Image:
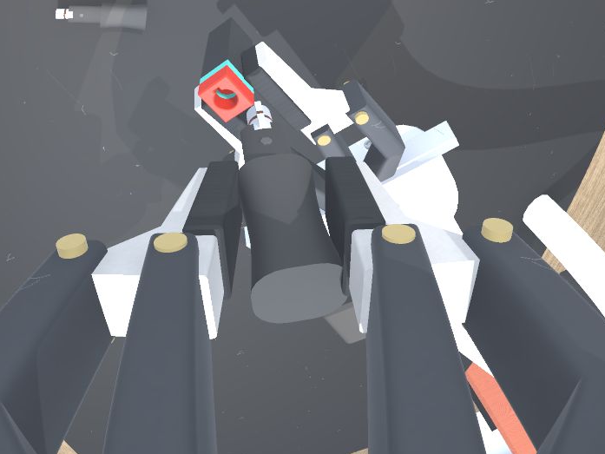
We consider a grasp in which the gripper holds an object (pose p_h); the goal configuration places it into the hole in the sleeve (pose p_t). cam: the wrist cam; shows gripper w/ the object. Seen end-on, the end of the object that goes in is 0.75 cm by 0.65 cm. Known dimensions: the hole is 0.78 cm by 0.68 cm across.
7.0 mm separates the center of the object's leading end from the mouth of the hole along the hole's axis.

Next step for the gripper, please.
Tilt the object's back end 5.4 deg to the left and 4.2 deg further from the camera, pivoting on its tip. Twist it 33.4 deg anticlockwise, as seen from its back end. Shift the object 9.0 mm to the left. Then guide it straight in.
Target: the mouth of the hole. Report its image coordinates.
[225, 100]
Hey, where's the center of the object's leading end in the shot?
[258, 114]
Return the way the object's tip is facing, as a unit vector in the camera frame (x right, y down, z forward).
[-0.17, -0.65, 0.75]
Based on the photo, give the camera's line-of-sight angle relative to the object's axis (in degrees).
31.3
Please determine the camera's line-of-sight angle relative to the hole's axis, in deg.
32.8
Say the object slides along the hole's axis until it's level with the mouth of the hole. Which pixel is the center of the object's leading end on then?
[257, 100]
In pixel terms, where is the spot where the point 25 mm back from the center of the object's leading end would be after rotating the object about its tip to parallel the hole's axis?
[260, 177]
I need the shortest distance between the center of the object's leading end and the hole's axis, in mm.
9.0
